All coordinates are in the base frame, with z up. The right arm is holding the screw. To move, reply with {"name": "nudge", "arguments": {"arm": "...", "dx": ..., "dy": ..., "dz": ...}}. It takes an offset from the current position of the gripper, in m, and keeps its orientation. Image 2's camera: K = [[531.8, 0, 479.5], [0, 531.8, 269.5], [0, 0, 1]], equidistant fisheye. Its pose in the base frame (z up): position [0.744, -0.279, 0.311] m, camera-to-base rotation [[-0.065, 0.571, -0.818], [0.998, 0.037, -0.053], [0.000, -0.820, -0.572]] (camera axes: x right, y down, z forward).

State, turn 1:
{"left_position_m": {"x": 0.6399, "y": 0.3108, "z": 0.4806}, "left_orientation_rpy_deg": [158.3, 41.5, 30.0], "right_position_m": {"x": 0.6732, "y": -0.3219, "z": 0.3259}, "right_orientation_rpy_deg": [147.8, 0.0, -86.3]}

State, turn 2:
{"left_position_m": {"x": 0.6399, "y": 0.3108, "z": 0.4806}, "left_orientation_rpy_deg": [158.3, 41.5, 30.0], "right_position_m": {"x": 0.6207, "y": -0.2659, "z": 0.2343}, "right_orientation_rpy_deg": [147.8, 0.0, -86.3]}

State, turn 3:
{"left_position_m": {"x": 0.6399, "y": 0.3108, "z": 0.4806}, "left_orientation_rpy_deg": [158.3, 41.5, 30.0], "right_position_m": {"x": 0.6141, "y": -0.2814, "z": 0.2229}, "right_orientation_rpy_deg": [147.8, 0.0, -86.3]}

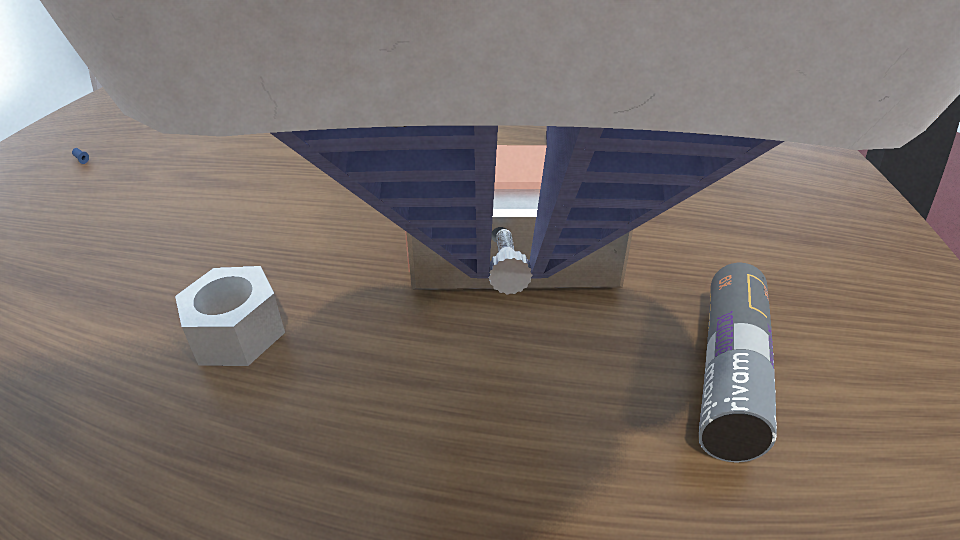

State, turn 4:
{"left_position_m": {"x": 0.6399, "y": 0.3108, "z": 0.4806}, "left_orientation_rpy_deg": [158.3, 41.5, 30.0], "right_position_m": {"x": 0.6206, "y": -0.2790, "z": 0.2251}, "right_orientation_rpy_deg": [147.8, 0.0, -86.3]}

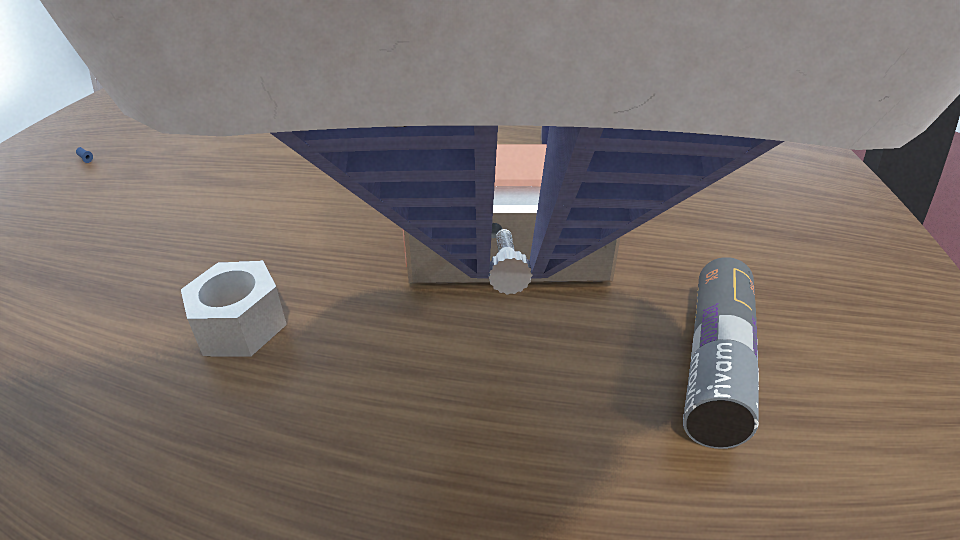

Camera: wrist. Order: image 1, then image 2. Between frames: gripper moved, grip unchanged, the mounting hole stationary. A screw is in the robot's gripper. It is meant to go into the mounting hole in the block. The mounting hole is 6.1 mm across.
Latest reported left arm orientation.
[158.3, 41.5, 30.0]
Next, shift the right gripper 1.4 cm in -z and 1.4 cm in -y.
{"name": "nudge", "arguments": {"arm": "right", "dx": 0.0000, "dy": -0.0140, "dz": -0.0140}}
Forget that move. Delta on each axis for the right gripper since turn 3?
{"x": 0.0065, "y": 0.0024, "z": 0.0022}
